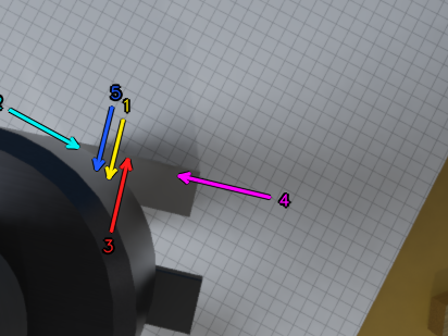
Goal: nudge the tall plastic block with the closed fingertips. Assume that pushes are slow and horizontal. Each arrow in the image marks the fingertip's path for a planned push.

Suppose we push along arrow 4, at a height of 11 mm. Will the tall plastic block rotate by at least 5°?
No
